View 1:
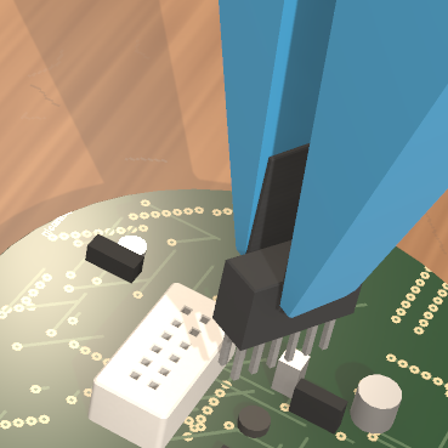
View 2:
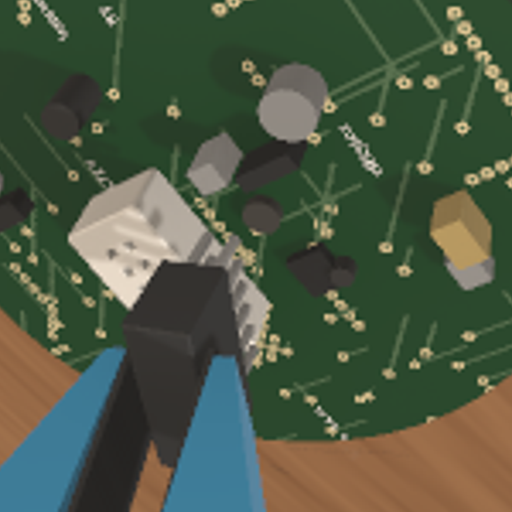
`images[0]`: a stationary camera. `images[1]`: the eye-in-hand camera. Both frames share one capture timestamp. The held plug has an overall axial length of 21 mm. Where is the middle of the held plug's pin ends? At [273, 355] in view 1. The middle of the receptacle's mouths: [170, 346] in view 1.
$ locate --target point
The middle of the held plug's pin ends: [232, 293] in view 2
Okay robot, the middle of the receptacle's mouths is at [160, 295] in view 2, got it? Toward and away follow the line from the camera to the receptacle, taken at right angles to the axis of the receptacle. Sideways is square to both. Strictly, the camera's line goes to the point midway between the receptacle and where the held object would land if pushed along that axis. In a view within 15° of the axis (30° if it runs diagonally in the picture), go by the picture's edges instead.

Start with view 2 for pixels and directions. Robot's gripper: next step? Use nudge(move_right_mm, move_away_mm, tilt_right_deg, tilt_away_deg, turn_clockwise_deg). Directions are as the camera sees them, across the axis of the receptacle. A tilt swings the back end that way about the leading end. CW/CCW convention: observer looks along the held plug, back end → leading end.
nudge(-8.5, 14.9, 5, 1, -30)
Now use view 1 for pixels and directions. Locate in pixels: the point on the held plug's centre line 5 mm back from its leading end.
[279, 332]
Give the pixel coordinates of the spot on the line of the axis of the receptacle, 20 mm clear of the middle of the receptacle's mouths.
[187, 262]
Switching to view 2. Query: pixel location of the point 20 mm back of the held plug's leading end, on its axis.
[175, 400]
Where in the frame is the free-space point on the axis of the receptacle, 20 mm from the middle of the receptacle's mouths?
[113, 397]
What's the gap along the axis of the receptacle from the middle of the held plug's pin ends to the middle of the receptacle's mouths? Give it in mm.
8.5 mm
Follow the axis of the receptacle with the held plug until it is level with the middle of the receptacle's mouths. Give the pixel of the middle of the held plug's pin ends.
[248, 251]
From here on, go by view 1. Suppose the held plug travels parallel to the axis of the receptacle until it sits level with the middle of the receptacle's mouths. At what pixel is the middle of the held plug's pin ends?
[264, 389]
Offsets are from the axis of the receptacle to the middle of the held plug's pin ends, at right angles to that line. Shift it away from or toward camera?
Away
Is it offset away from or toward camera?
Toward
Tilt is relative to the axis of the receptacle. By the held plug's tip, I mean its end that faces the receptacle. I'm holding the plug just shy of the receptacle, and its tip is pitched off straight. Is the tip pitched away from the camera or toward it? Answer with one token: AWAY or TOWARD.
TOWARD
